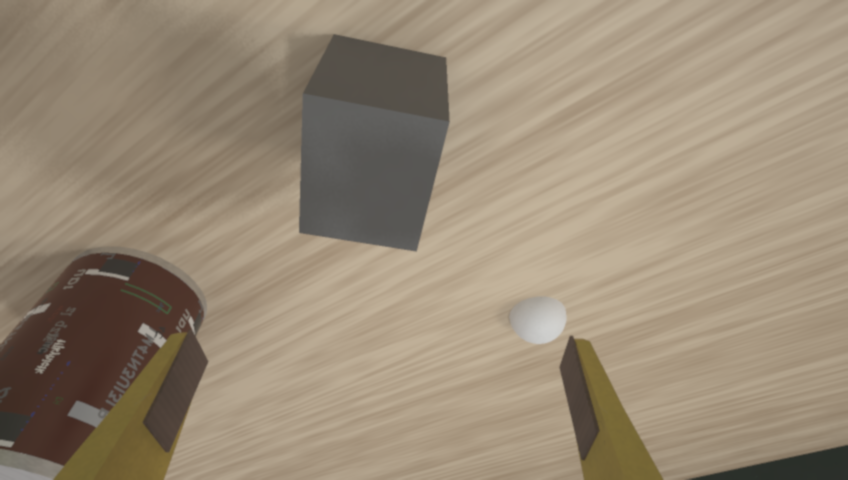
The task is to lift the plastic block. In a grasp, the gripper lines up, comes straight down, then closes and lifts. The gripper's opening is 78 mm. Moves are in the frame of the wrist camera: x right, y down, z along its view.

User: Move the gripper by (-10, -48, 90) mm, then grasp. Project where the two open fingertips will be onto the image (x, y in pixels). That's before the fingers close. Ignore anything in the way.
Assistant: (281, 178) and (471, 180)

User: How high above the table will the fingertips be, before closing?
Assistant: 19 mm

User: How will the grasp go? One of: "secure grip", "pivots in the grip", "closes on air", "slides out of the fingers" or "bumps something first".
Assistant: secure grip
